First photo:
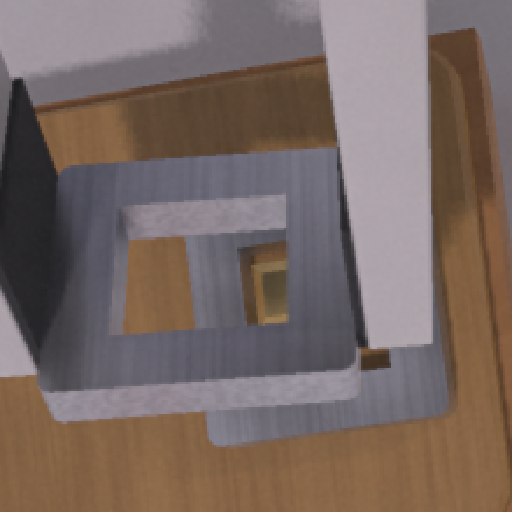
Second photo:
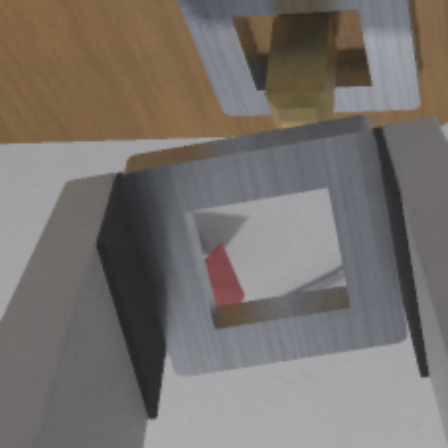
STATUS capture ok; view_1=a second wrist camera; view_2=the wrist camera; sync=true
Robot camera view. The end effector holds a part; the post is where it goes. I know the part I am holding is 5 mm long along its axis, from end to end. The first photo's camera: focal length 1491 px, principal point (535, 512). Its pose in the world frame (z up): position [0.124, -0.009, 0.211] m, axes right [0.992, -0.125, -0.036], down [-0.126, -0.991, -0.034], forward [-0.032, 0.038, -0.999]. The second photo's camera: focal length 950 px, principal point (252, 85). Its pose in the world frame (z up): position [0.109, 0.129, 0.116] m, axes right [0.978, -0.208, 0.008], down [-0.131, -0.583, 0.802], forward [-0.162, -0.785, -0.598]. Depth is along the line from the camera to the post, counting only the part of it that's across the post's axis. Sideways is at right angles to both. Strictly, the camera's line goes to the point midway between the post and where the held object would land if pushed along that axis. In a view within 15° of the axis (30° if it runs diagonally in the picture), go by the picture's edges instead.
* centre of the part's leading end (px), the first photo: (209, 295)
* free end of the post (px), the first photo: (284, 291)
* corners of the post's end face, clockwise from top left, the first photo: (261, 273), (303, 266), (308, 310), (266, 317)
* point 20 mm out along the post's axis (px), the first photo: (222, 258)
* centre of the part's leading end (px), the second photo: (268, 239)
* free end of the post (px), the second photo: (298, 119)
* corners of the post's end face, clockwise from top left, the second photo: (276, 109), (314, 107), (320, 128), (283, 130)
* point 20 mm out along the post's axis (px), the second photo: (286, 256)
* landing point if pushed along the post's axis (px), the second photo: (279, 130)
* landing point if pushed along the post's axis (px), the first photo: (261, 319)
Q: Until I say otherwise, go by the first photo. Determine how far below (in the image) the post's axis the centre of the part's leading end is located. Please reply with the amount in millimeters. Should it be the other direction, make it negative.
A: +3.9
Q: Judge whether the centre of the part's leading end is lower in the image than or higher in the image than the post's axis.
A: lower
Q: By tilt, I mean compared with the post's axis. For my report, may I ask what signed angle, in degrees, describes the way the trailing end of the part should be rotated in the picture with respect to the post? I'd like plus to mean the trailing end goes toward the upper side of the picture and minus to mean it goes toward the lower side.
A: -32°
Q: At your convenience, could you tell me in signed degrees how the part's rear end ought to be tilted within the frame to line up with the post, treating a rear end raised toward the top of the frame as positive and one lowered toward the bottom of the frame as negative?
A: -32°
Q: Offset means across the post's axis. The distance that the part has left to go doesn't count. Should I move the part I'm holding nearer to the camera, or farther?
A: I should move it nearer.
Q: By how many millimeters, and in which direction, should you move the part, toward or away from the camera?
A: 1.1 mm toward the camera
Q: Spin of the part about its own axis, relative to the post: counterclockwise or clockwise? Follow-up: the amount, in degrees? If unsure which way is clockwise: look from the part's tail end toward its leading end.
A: counterclockwise, 1°
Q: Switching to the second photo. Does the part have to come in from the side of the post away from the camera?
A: Yes
